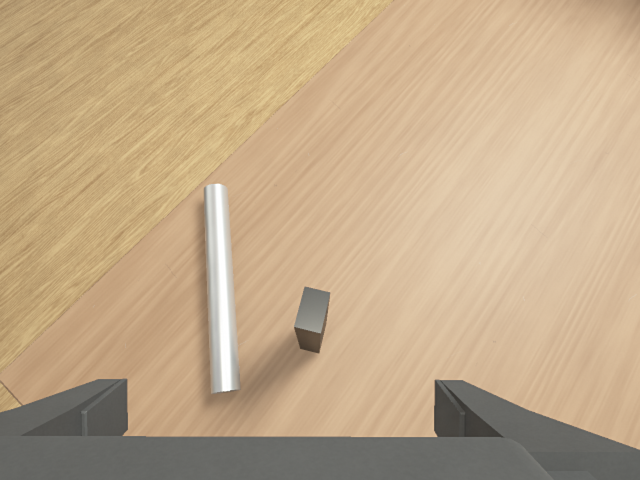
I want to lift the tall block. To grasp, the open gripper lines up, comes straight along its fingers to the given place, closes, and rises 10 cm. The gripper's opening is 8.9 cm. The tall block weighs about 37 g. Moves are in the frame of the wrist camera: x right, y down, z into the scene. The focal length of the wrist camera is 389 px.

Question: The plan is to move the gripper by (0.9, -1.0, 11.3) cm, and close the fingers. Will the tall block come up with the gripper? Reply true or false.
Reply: false

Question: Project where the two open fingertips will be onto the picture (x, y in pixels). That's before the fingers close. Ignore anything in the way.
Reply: (239, 305) and (392, 306)

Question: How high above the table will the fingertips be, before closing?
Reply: 10.6 cm
